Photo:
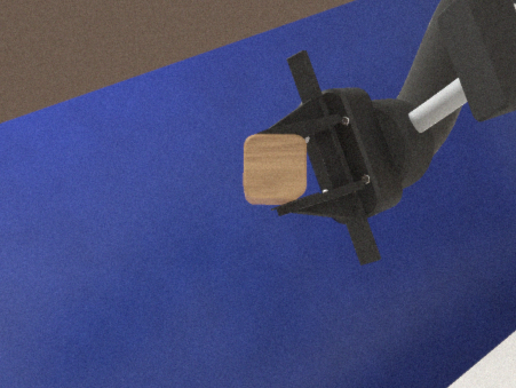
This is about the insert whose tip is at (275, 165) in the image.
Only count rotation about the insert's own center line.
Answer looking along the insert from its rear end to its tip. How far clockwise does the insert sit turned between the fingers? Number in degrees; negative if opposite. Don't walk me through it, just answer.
-20
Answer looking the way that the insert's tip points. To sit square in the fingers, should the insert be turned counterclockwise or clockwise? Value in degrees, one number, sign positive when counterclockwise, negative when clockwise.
-20
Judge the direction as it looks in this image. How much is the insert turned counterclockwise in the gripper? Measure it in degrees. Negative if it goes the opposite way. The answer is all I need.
-20
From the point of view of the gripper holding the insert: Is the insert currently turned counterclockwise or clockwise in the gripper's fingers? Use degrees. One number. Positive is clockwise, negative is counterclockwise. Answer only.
-20
